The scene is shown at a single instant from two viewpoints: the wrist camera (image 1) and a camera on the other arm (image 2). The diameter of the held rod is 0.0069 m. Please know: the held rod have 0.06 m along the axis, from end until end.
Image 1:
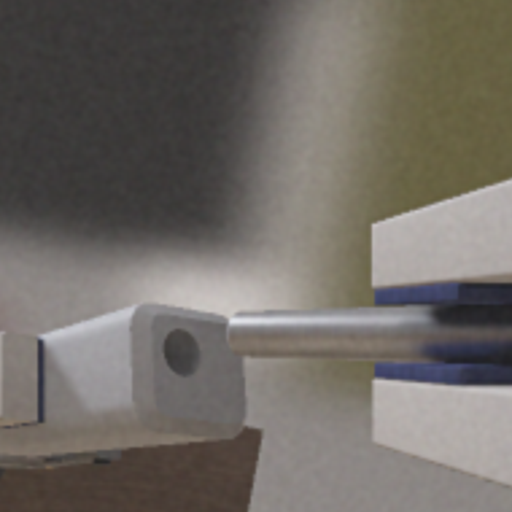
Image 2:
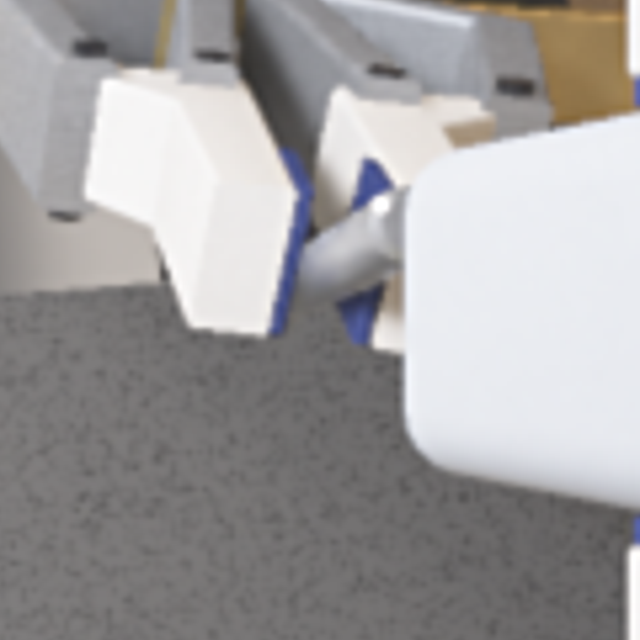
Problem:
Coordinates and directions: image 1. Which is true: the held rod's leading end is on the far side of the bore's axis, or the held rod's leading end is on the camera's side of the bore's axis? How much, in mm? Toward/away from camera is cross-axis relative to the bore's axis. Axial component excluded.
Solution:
4.0 mm to the camera's side

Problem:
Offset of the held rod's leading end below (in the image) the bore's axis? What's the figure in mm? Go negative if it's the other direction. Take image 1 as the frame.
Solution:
-0.9

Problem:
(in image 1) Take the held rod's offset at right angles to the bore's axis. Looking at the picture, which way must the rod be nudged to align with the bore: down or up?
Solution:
Down

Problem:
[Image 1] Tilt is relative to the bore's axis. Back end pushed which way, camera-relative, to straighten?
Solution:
Toward the camera.

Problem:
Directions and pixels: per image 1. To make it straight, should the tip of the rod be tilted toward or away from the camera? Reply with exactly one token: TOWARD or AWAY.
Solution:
AWAY

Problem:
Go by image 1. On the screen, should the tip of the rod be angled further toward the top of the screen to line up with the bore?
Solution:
No
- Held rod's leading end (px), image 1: [237, 334]
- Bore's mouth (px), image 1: [182, 352]
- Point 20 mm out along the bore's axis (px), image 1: [283, 330]
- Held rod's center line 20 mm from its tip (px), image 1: [375, 334]
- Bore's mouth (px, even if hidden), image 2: [504, 264]
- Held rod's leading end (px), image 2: [413, 222]
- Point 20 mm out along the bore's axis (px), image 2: [386, 271]
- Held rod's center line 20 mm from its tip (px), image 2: [354, 255]
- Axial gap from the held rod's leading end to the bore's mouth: 15.5 mm
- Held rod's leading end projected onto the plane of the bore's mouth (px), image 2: [508, 211]
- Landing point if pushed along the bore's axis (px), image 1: [163, 351]

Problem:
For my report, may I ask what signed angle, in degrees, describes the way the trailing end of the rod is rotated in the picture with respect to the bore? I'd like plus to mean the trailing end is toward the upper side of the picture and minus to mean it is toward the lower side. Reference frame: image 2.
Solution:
-7°

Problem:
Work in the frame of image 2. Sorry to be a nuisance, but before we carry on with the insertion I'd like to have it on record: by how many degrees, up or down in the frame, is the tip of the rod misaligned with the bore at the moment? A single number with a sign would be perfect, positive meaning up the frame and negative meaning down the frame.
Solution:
+7°

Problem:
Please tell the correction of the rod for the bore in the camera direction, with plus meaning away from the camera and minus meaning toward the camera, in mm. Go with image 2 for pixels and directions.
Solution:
-0.7 mm

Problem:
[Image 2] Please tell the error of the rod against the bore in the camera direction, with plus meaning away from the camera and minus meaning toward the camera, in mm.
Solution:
+0.7 mm
